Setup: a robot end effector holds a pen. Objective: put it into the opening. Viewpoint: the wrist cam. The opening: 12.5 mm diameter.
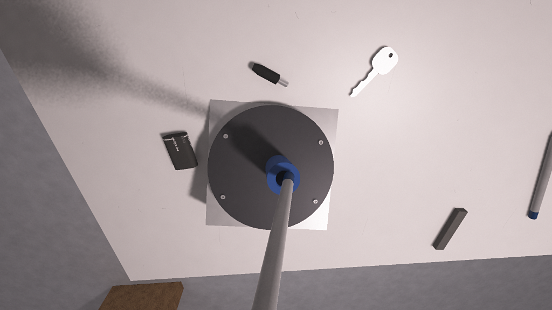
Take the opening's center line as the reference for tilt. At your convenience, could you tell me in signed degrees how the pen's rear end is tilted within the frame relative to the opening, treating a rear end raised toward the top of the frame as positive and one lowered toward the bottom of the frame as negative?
-12°
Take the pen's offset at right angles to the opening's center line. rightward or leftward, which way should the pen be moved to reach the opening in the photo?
leftward
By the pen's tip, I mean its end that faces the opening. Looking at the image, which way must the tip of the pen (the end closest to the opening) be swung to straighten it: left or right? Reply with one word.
left
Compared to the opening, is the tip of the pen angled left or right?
Right.
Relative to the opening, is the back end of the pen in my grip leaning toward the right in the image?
No
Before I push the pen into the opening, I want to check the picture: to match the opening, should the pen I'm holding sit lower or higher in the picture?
lower
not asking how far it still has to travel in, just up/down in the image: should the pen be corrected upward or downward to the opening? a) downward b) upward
a
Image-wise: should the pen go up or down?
Down
